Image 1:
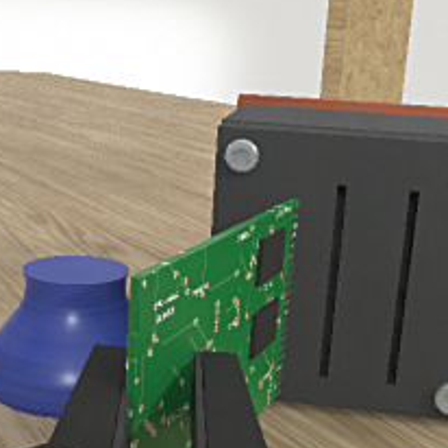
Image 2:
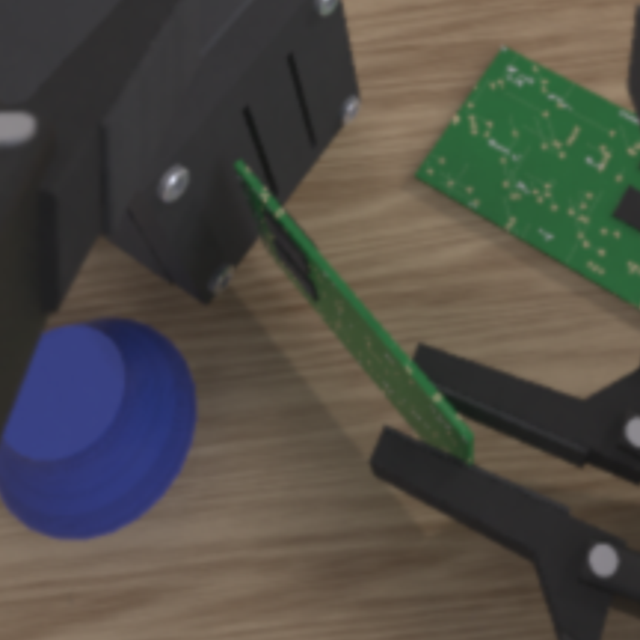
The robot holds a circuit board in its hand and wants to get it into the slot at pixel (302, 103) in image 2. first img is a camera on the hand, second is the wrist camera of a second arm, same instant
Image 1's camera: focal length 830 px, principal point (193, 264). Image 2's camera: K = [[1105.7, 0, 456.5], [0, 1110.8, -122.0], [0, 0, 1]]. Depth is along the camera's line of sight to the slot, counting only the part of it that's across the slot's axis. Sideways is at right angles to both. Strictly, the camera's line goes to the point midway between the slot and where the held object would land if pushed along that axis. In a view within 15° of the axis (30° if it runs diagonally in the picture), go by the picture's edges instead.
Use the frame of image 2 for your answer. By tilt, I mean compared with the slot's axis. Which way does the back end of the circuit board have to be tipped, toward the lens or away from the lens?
Away from the lens

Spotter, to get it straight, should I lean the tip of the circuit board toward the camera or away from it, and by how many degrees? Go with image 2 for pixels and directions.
Toward the camera, 4.6°

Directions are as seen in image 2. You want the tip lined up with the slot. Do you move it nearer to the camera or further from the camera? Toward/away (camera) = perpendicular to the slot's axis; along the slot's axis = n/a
further

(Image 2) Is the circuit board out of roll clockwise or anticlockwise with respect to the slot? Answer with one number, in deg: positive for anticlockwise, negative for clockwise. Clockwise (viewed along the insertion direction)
-0.8

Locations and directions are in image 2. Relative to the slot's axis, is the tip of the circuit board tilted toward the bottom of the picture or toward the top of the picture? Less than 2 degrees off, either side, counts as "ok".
up

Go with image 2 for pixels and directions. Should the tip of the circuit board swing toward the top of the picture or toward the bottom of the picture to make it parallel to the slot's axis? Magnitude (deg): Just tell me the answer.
14.6 degrees down
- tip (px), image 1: (285, 298)
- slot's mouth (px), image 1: (402, 291)
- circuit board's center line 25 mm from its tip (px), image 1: (242, 333)
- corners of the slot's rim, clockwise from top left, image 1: (409, 190), (419, 191), (395, 385), (386, 384)
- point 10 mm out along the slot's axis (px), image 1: (406, 305)
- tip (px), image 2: (253, 207)
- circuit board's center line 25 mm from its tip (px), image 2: (326, 295)
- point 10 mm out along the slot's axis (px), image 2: (339, 125)
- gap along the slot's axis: 4.6 mm
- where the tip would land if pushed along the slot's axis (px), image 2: (236, 196)
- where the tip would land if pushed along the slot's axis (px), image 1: (287, 292)
